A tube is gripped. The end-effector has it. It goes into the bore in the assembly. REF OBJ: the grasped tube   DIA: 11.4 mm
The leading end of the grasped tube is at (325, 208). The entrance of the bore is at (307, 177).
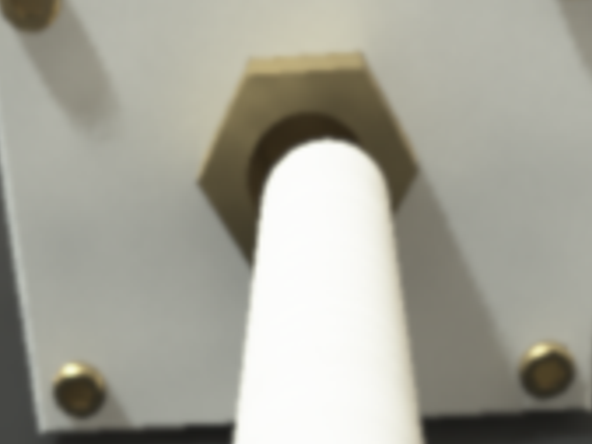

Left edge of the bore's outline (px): (246, 176)
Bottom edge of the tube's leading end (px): (322, 271)
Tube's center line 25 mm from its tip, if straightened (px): (328, 297)
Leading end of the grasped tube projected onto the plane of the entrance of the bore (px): (324, 177)
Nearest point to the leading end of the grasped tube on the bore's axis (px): (306, 207)
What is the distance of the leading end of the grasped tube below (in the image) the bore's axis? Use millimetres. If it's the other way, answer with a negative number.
0.0
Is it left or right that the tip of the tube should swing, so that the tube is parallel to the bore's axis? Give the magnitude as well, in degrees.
0 degrees
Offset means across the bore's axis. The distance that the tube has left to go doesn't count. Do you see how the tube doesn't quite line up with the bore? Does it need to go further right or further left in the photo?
It needs to go further left.
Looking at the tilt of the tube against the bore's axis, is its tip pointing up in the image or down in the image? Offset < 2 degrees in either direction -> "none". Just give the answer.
none
